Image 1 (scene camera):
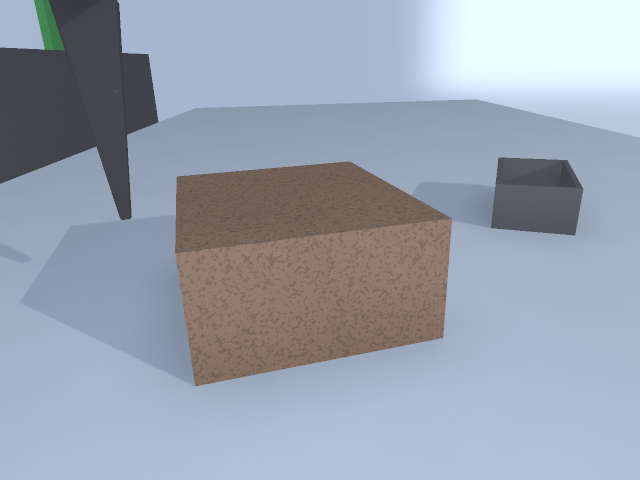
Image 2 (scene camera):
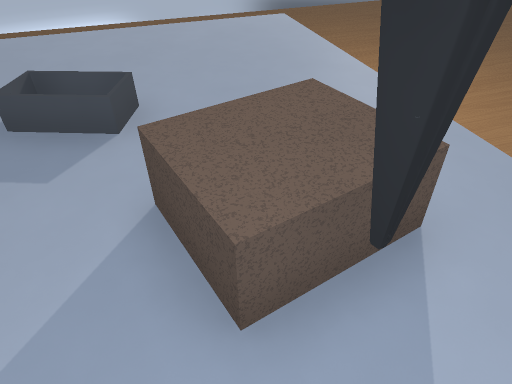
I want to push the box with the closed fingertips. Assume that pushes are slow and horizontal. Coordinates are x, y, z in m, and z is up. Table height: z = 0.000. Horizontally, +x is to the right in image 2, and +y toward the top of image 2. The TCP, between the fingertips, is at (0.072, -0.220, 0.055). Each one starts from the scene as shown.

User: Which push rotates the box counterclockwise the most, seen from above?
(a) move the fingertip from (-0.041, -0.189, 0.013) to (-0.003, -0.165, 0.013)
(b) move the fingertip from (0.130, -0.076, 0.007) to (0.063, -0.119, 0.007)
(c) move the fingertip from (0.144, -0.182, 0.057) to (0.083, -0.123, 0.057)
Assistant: (c)

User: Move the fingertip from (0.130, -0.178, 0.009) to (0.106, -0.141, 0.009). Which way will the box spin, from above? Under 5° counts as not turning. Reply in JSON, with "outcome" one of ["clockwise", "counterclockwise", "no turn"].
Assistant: {"outcome": "counterclockwise"}

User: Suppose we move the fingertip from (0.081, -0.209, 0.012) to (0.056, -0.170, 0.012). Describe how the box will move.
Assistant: It slides along with almost no turn.
